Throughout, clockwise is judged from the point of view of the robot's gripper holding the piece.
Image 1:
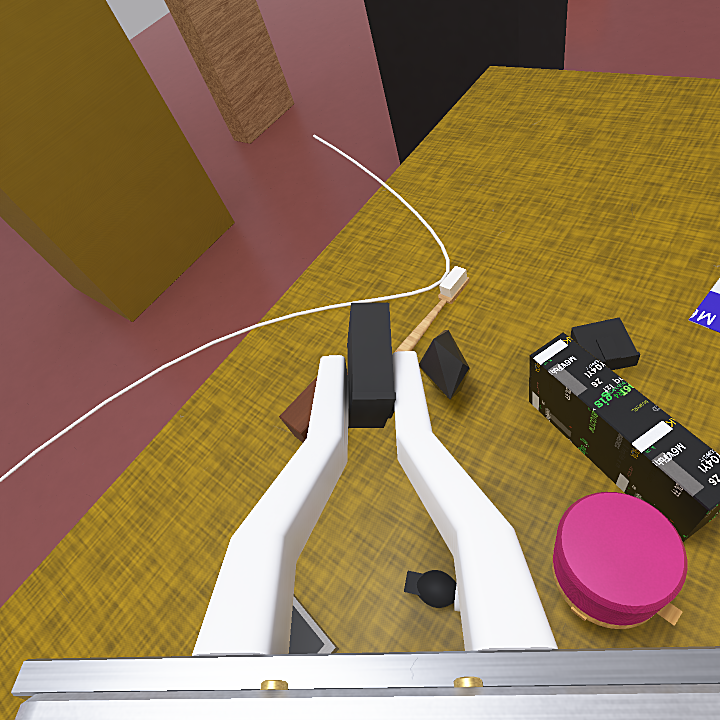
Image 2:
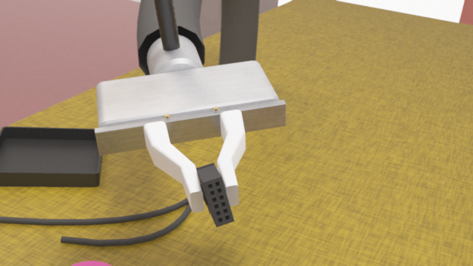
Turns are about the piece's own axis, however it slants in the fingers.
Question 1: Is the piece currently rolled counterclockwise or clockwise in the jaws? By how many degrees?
clockwise, 8°
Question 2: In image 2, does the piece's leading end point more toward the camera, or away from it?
toward
